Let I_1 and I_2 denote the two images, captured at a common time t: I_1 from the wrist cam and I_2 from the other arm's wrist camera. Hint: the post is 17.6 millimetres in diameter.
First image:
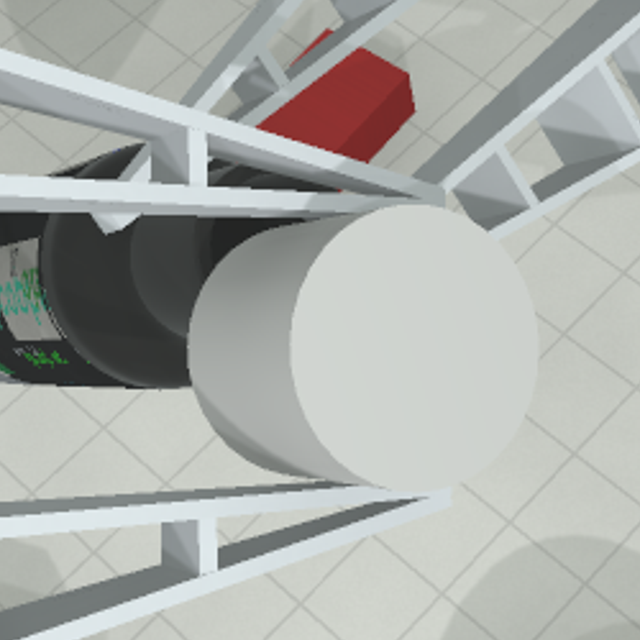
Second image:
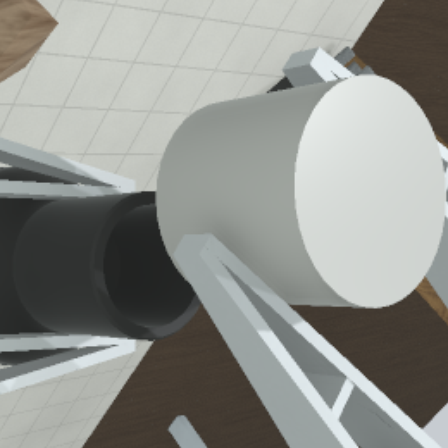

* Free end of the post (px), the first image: (280, 248)
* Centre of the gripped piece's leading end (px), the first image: (305, 350)
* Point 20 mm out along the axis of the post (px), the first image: (381, 232)
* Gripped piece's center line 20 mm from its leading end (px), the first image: (414, 348)
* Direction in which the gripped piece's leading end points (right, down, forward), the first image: [-0.54, -0.02, 0.84]
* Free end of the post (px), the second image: (153, 265)
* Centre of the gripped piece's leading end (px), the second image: (233, 202)
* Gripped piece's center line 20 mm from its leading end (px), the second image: (367, 192)
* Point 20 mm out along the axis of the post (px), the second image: (274, 265)
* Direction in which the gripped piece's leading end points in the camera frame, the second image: [-0.64, 0.00, 0.77]
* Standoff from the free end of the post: 6.5 mm
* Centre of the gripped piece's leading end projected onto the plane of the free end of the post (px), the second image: (197, 204)
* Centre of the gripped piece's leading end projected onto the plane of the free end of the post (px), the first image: (275, 351)

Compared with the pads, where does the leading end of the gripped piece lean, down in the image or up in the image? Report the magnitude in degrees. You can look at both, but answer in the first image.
0°

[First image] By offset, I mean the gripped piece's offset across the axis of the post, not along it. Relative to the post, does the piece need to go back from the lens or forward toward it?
Back from the lens, 1.6 mm.

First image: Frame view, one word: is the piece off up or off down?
down

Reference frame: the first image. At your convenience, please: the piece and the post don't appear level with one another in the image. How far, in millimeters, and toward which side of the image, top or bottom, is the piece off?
Toward the bottom, 9.8 mm
